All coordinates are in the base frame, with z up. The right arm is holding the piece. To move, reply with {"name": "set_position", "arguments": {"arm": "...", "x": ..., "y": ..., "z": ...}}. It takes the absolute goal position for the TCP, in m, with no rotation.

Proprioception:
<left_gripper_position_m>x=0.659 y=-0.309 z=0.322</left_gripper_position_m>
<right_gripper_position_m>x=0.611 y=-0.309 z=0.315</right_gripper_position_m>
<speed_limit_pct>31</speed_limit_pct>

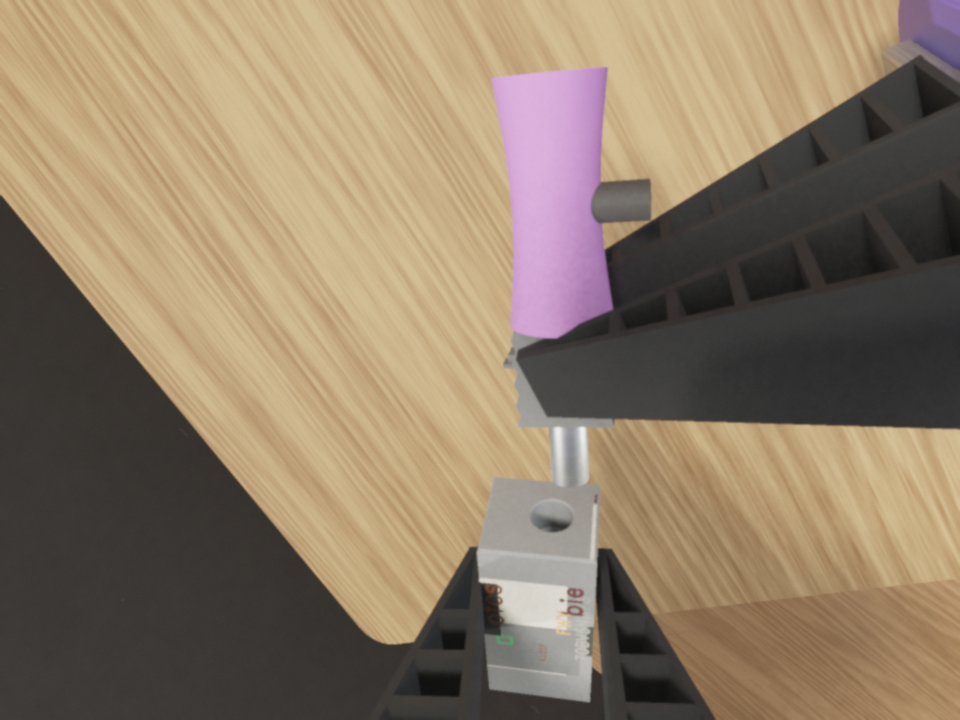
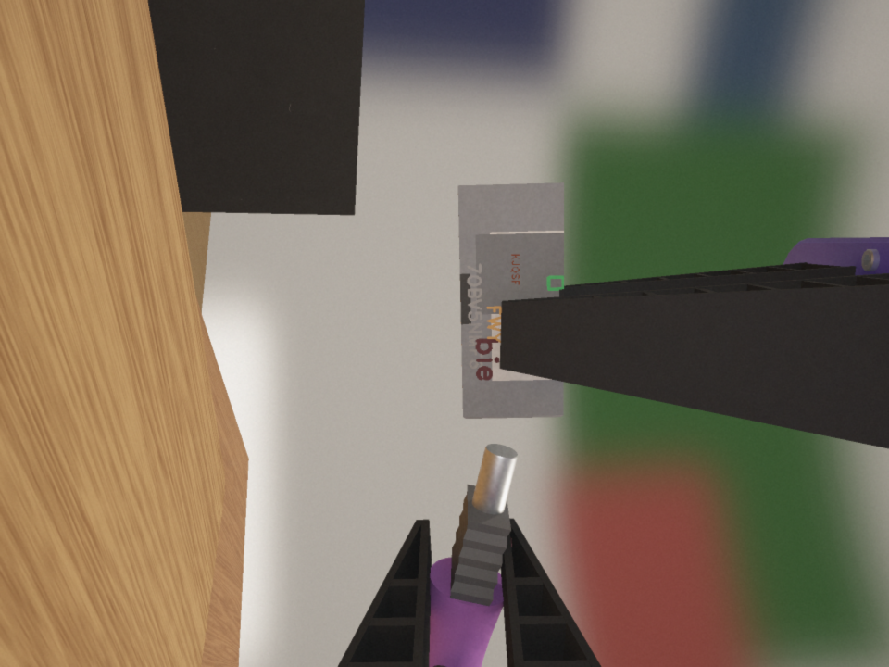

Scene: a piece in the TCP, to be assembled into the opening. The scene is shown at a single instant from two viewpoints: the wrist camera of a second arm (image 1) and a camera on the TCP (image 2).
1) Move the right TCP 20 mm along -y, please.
{"name": "set_position", "arguments": {"arm": "right", "x": 0.611, "y": -0.329, "z": 0.315}}
